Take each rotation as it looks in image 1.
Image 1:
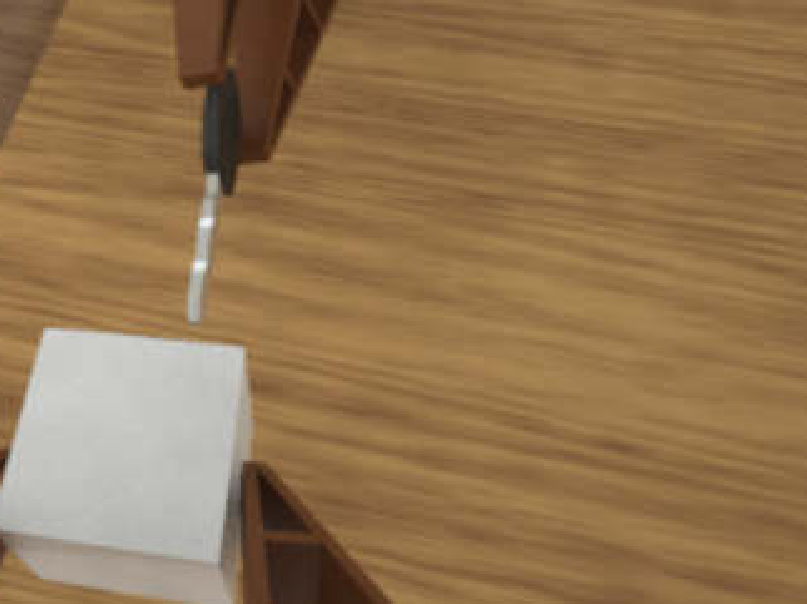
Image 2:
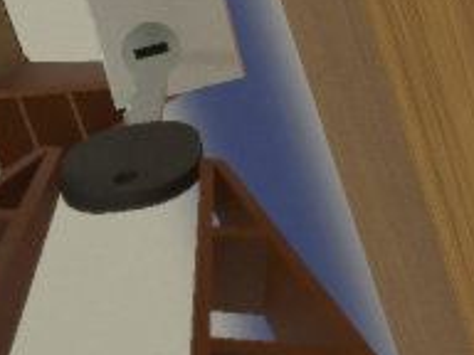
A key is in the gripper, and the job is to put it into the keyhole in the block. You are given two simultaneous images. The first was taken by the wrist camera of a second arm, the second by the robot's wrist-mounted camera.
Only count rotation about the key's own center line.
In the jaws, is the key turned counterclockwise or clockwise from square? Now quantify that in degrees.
Clockwise, 13°

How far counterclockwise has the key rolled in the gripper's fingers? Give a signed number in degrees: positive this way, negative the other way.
-13
